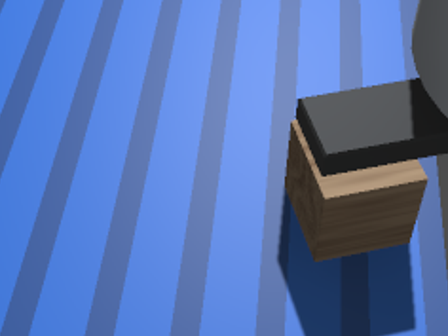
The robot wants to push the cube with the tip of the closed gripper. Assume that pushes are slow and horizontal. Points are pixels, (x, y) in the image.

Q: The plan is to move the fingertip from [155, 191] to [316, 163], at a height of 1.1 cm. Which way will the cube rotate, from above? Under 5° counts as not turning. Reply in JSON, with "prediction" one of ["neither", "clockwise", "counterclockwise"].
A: {"prediction": "clockwise"}
